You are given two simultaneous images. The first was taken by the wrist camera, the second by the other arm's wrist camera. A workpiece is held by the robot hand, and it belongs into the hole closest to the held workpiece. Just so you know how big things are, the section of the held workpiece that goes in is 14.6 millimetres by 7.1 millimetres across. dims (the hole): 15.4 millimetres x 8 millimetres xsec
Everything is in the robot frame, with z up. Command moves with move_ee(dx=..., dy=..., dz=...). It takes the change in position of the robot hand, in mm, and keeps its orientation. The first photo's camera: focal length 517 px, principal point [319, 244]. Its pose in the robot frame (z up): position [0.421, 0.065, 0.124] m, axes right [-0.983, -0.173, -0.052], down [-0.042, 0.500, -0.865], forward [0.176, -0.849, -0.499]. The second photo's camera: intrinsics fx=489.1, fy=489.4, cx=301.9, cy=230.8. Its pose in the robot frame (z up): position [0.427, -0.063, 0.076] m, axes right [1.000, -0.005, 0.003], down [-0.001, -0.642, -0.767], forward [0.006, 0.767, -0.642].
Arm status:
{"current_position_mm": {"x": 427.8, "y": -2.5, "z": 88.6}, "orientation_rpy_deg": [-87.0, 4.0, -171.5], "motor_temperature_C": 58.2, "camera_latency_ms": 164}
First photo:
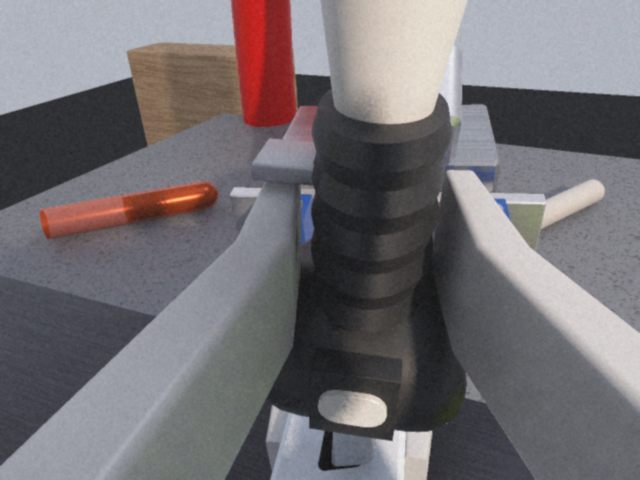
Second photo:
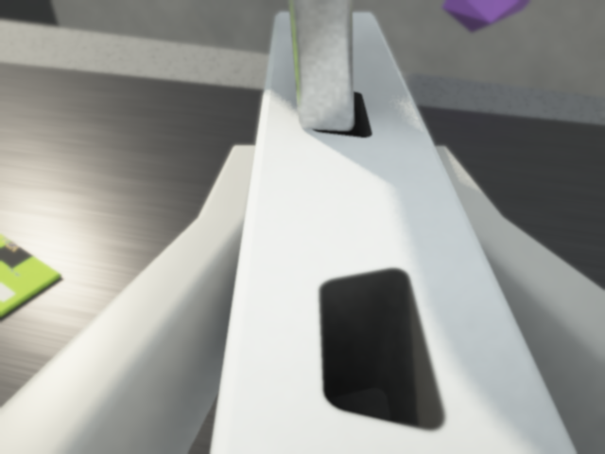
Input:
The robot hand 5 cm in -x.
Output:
move_ee(dx=-50.0, dy=0.0, dz=0.0)
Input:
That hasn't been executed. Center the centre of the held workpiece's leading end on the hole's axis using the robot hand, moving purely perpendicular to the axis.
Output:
move_ee(dx=2.0, dy=0.0, dz=0.0)
